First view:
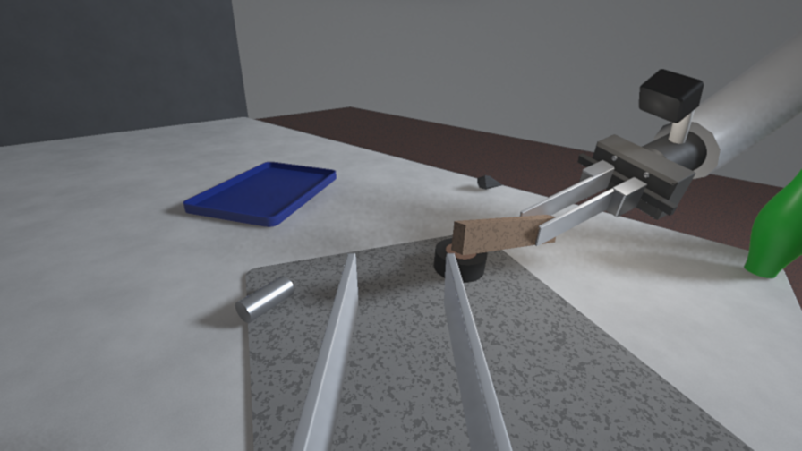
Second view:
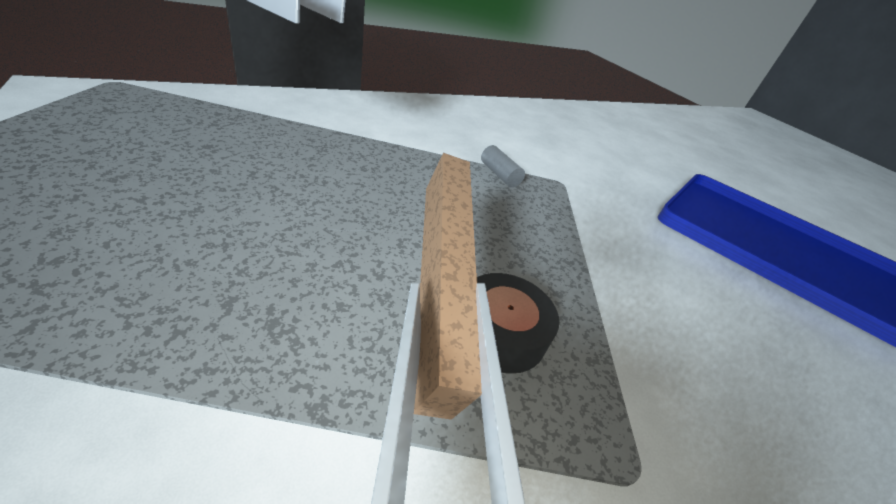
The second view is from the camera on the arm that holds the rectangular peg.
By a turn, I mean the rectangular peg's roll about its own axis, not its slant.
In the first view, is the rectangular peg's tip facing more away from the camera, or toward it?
Toward
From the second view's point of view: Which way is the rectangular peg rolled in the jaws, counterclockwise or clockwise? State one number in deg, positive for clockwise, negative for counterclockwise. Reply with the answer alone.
22
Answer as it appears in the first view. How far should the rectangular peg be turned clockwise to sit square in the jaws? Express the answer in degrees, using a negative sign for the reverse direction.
22
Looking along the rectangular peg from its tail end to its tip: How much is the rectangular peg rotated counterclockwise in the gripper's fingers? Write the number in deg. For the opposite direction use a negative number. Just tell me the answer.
-22
